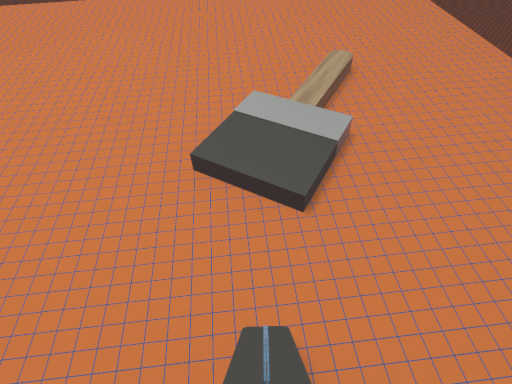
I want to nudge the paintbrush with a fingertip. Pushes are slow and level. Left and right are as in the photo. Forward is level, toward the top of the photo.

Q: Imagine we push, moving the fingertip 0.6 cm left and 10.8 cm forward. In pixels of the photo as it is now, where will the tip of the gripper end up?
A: (251, 140)

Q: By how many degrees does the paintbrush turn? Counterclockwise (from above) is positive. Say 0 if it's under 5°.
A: -10

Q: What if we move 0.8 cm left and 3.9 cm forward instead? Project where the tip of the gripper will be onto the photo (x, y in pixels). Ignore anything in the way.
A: (245, 240)

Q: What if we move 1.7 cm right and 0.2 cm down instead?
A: (312, 332)

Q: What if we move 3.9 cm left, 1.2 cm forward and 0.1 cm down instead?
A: (162, 301)
